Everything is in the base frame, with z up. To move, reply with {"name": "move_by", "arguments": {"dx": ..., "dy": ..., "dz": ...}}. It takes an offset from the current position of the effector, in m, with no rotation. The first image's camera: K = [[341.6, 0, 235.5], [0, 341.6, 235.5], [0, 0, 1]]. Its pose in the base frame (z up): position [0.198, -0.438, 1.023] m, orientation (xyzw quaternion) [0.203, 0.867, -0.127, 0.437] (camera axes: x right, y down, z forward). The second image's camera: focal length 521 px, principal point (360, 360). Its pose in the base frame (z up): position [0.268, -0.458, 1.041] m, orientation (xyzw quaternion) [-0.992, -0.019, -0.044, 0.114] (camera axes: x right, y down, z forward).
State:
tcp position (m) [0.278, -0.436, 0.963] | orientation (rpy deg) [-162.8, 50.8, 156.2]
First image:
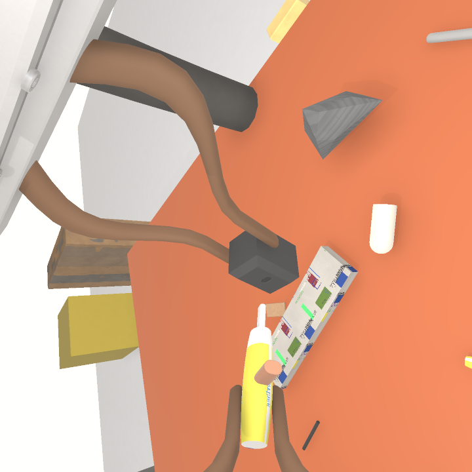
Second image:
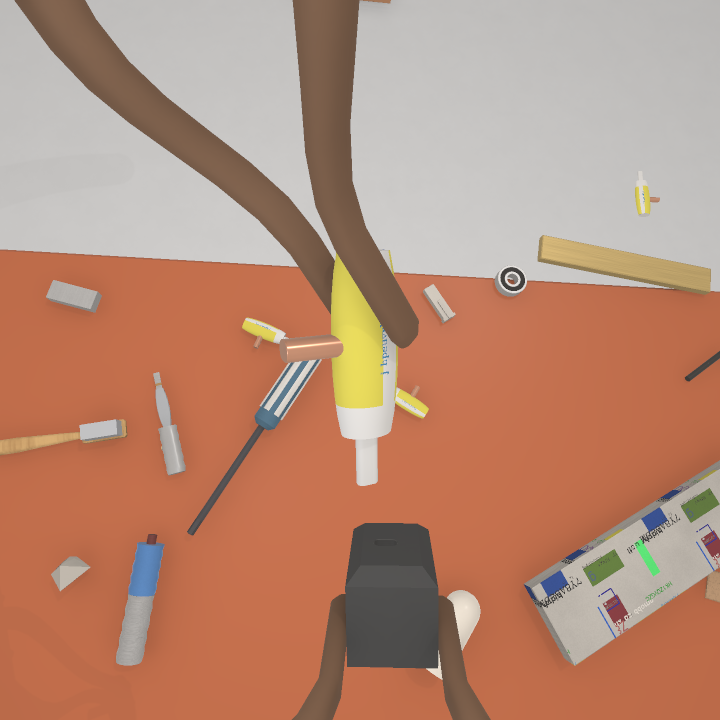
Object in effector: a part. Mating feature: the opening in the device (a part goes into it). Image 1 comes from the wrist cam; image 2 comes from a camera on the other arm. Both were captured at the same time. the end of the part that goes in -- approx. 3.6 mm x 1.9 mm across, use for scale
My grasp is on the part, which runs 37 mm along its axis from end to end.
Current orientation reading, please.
[-162.8, 50.8, 156.2]

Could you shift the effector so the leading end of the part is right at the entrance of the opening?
{"name": "move_by", "arguments": {"dx": 0.004, "dy": -0.010, "dz": -0.009}}
